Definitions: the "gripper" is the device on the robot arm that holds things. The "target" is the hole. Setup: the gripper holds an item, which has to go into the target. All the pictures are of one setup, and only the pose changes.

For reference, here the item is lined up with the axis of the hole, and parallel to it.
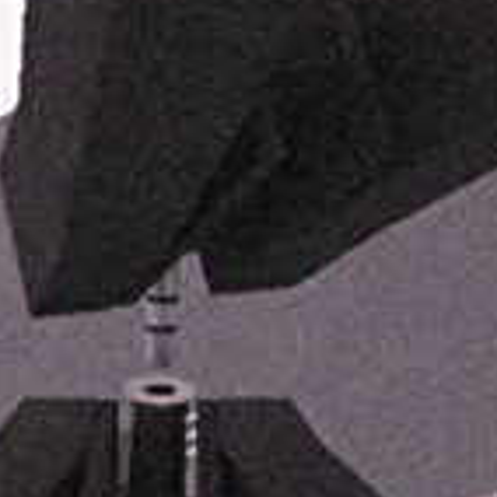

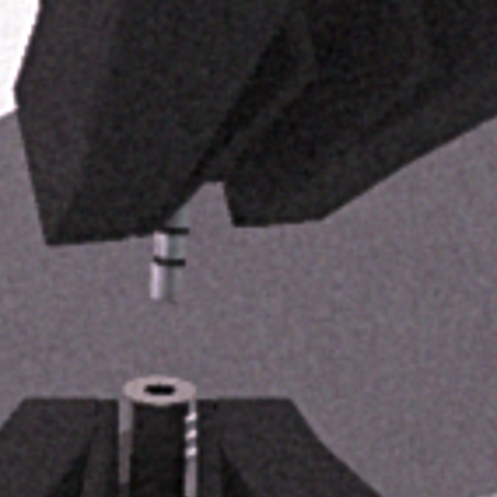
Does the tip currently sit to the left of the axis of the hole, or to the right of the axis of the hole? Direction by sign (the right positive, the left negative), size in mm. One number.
0.3
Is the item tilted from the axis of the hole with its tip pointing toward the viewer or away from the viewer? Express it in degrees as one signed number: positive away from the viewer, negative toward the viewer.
-2.4
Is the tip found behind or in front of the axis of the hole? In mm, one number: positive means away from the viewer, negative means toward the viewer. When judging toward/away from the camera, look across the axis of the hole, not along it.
-3.2
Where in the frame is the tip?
[164, 300]
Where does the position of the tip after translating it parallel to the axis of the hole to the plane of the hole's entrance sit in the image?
[162, 400]
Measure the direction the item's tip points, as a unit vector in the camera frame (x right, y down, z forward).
[-0.11, 0.96, 0.27]
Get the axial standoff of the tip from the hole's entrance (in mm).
11.8

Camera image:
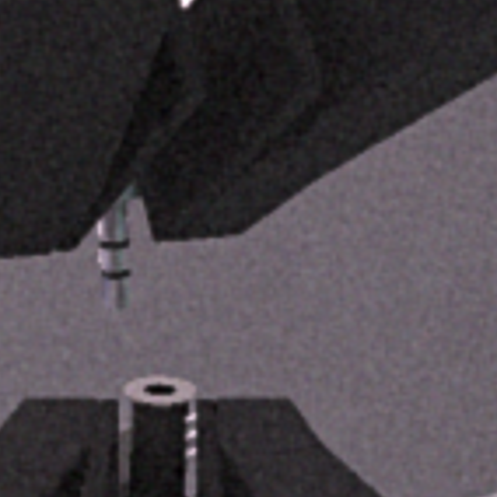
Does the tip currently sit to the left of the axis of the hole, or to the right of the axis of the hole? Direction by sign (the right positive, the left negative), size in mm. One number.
-5.0
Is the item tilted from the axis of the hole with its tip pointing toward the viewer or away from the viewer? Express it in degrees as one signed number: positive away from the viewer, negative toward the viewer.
2.1
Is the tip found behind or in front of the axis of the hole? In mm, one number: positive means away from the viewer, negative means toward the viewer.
3.9
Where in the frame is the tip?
[118, 308]
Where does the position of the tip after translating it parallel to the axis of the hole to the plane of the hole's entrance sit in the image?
[117, 377]
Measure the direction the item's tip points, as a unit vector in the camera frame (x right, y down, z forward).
[0.04, 0.94, 0.35]
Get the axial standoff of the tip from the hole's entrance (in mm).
8.5
